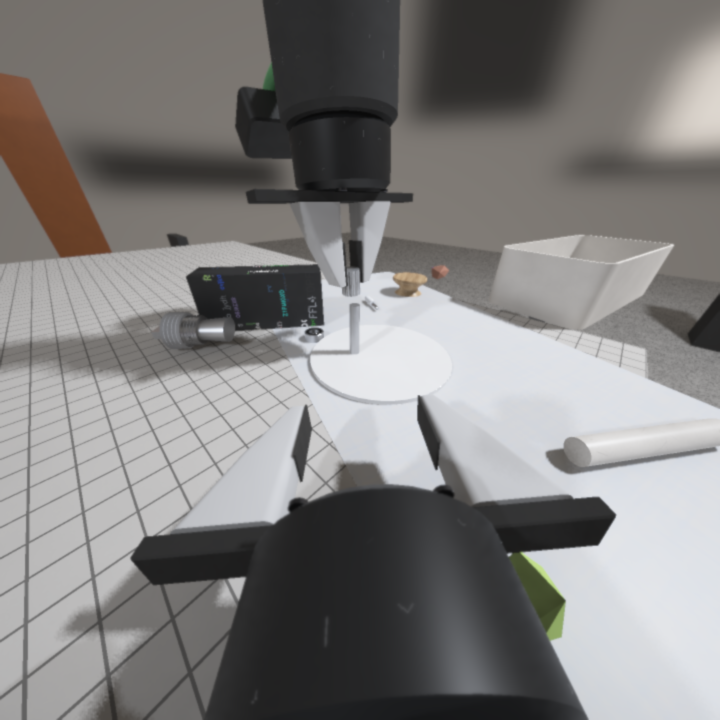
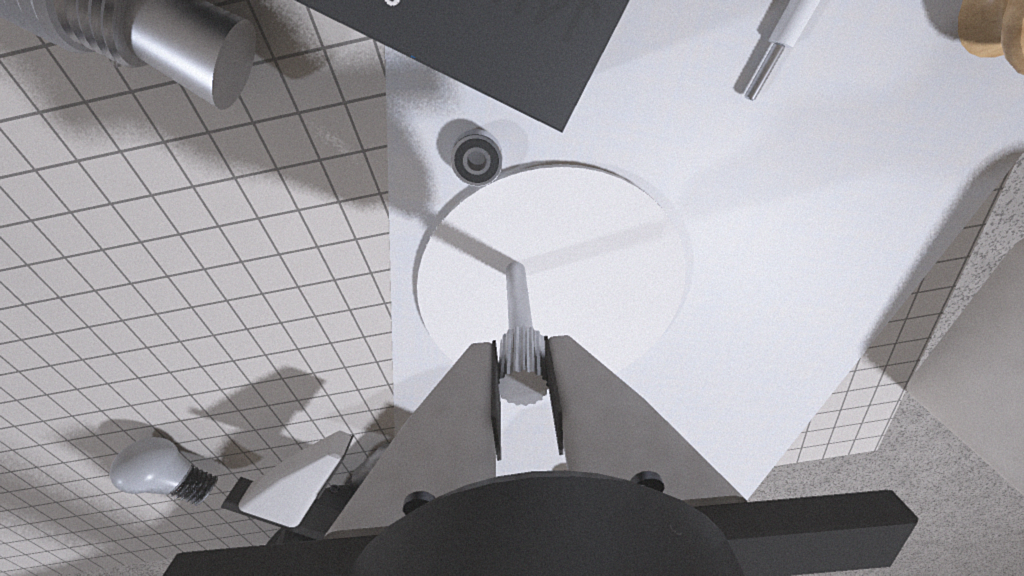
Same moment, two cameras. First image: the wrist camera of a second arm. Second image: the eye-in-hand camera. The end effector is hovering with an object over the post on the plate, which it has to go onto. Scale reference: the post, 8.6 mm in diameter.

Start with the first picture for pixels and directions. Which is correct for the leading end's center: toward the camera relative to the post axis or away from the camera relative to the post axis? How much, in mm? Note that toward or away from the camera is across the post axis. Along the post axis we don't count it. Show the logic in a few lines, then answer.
The first picture: leading end at (351,293), post at (354,304)
The second picture: leading end at (522,343), post at (521,337)
Let g be the gap along the axis, d the offset away from the first picture's camera, and s the offset to the right in the first picture
s ≈ -2.7 mm
In the first picture it looks 8.9 mm out along the axis: 0.94 g + 0.35 d = 8.9
In the second picture it looks 1.9 mm out along the axis: 0.65 g - 0.59 d + 0.48 s = 1.9
Solving: g = 8.1 mm, d = 3.6 mm
=> 3.6 mm away
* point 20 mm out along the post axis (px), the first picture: (354,279)
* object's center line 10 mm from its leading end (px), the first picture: (350,281)
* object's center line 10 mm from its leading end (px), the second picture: (522,365)
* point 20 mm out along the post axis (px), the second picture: (525,380)
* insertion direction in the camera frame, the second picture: [-0.05, -0.53, 0.85]
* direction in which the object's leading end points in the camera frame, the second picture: [0.02, -0.54, 0.84]
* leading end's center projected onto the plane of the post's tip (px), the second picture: (521,326)
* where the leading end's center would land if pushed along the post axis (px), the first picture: (351,303)
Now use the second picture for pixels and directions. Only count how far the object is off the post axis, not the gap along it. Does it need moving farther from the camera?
Yes.
